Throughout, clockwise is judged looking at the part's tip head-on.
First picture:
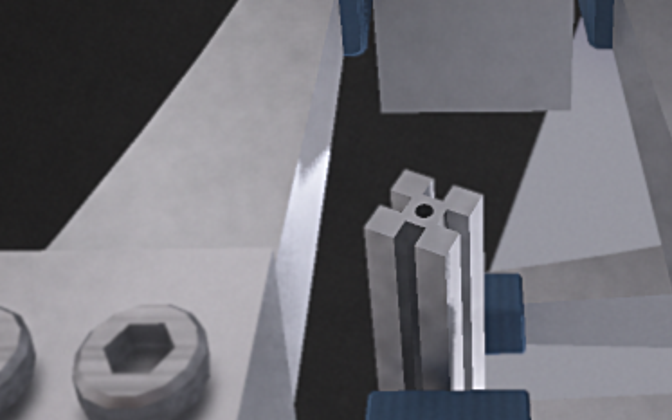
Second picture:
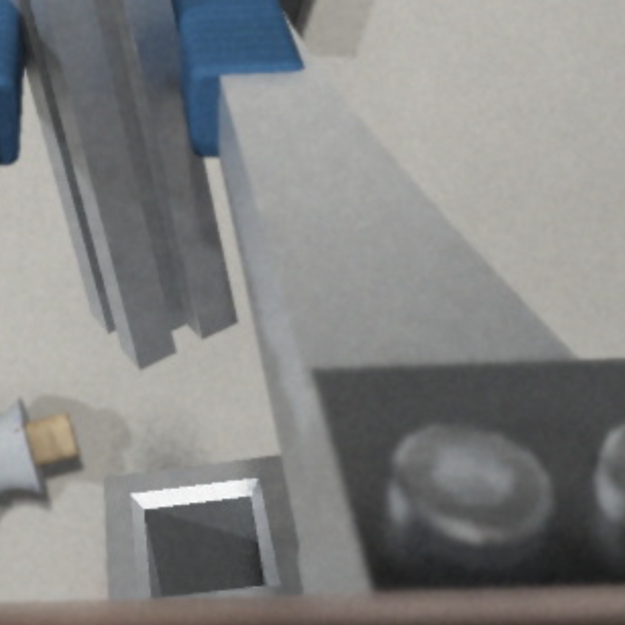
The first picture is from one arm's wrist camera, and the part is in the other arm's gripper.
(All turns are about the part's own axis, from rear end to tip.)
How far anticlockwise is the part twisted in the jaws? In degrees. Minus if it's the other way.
-24
